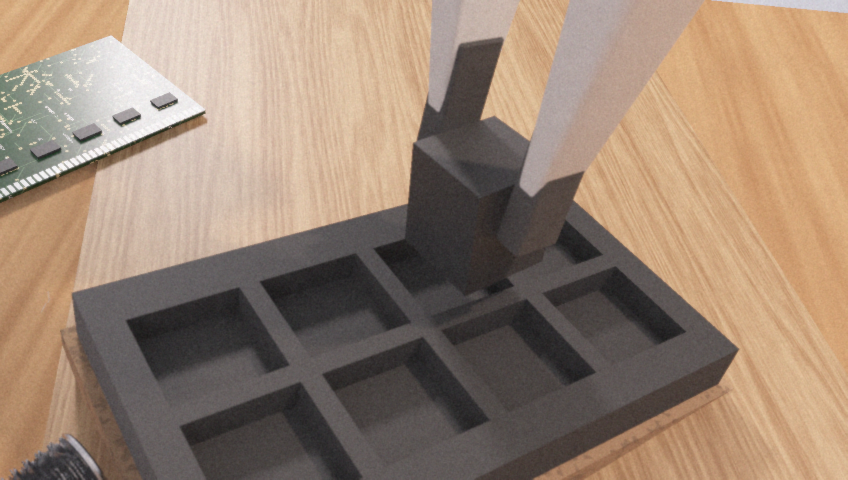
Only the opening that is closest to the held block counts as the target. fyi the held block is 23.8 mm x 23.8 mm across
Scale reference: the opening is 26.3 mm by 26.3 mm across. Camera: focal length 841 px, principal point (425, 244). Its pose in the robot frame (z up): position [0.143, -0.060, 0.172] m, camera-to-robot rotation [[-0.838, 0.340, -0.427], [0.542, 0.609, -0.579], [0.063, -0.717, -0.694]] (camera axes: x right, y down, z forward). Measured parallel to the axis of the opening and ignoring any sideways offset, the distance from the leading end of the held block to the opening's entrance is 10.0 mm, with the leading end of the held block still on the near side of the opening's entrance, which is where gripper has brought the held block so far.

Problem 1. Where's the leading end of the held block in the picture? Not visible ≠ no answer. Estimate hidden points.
(473, 250)
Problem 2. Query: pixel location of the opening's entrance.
(443, 267)
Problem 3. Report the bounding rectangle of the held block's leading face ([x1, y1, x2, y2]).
[404, 209, 542, 296]
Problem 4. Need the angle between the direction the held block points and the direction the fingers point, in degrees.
7°
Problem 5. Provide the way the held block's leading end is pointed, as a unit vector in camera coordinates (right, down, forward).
[-0.08, 0.77, 0.64]
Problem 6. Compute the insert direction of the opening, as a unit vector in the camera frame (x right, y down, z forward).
[-0.17, 0.75, 0.63]
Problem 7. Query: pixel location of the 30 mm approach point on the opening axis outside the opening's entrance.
(467, 170)
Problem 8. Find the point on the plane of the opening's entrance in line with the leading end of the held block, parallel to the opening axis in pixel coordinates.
(464, 280)
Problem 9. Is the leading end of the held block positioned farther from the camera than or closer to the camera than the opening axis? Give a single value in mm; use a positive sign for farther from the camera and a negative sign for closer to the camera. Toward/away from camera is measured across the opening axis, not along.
-2.8
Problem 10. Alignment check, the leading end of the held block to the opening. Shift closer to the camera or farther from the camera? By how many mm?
Farther, 2.8 mm
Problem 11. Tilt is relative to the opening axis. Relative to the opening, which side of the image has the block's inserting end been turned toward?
Right
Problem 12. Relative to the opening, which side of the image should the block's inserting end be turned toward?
Left
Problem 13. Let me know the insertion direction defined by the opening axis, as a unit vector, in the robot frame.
[0.13, 0.00, -0.99]
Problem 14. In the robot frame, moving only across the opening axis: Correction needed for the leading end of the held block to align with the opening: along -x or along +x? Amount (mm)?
+x, 2.3 mm
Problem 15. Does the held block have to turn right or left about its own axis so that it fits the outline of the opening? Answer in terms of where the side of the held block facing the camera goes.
Left
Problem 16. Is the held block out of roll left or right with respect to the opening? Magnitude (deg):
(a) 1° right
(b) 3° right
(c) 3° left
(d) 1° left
b
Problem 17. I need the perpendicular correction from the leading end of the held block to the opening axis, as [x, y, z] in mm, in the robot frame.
[2.3, -6.3, 0.3]
